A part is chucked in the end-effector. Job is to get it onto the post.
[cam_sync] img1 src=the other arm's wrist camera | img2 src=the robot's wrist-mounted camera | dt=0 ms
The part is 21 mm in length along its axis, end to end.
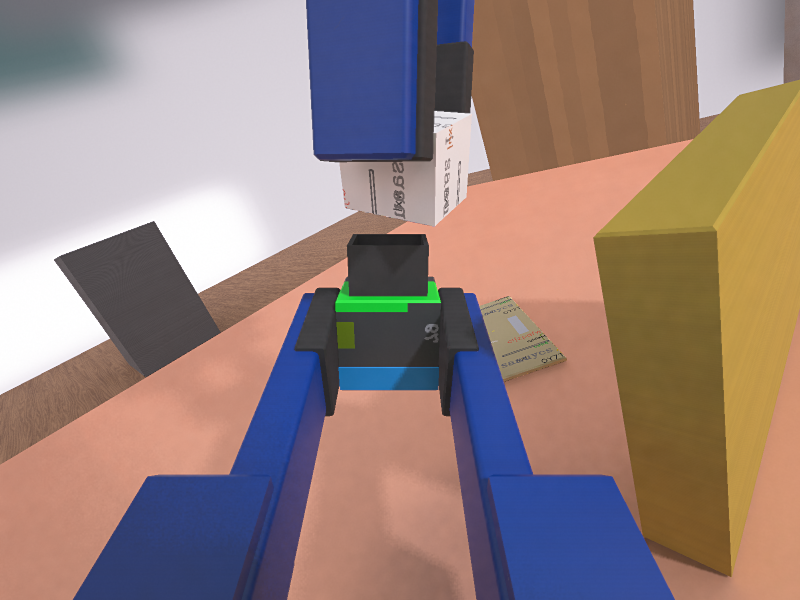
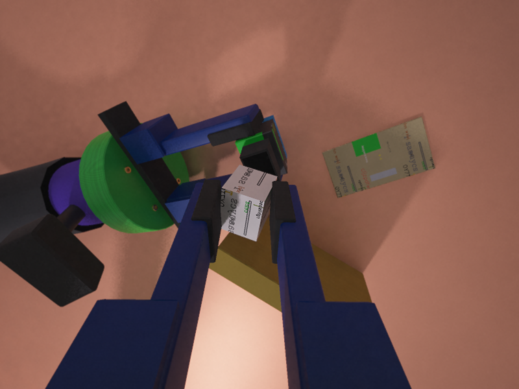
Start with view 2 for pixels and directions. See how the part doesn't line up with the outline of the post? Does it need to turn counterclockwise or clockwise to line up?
counterclockwise

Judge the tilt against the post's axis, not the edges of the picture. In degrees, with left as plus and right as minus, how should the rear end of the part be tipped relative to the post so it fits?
-14°

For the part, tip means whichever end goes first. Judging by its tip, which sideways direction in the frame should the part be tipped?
Left

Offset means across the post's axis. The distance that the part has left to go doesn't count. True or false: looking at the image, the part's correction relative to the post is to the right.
True

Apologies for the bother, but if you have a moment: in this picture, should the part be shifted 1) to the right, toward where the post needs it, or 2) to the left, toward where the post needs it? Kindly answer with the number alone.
1

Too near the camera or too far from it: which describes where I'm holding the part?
Too far from it.

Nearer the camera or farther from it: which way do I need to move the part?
Nearer the camera.

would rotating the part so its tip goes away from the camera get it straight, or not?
yes

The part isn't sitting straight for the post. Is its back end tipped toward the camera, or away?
Away

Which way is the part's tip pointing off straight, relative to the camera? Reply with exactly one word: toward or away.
toward

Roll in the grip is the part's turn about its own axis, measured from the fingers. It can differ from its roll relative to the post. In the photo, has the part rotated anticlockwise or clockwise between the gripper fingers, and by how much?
It has rotated 7° clockwise between the fingers.

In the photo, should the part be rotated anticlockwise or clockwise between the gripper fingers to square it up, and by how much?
It should be rotated 7° anticlockwise between the fingers.
